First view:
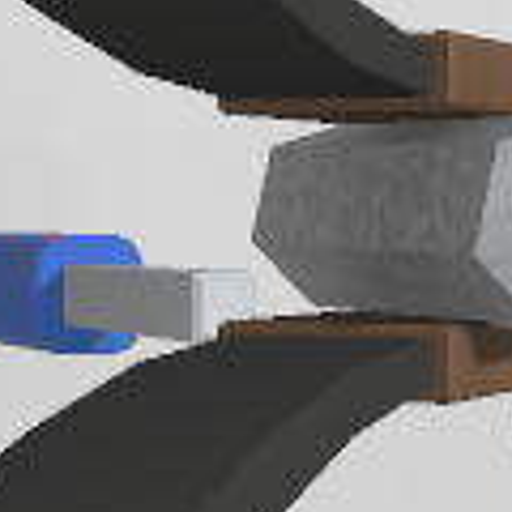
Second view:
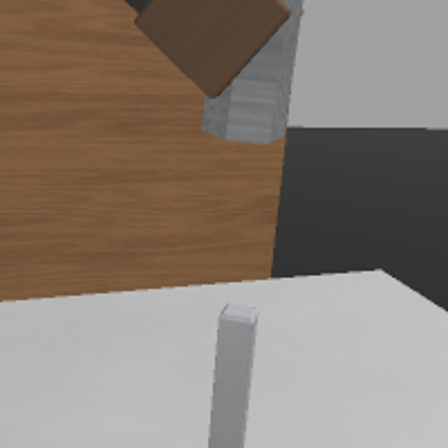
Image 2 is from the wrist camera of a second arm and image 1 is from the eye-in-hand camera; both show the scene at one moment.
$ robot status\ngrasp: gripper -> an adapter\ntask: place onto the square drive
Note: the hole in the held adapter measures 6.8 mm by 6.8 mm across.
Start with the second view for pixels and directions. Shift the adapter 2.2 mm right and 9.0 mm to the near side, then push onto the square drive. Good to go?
Not yet. Turn the adapter 17° clockwise, as seen from its tail end. Then make that move, and slide it straight on.

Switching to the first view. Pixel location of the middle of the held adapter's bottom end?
[330, 212]

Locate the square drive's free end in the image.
[226, 307]

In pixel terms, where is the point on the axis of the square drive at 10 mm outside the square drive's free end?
[270, 312]

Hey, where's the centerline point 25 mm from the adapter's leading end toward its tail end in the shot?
[497, 218]

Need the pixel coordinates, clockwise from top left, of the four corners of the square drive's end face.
[199, 279], [253, 278], [253, 336], [200, 337]

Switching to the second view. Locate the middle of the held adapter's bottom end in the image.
[243, 134]

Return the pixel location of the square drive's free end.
[239, 310]

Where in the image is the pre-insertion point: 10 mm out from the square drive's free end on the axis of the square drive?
[244, 258]

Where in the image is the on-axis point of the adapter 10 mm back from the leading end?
[249, 76]

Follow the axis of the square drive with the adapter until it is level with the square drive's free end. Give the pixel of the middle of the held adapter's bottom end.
[229, 290]

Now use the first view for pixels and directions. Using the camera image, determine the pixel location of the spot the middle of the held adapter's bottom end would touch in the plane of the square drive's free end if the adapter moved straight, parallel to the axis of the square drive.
[190, 213]
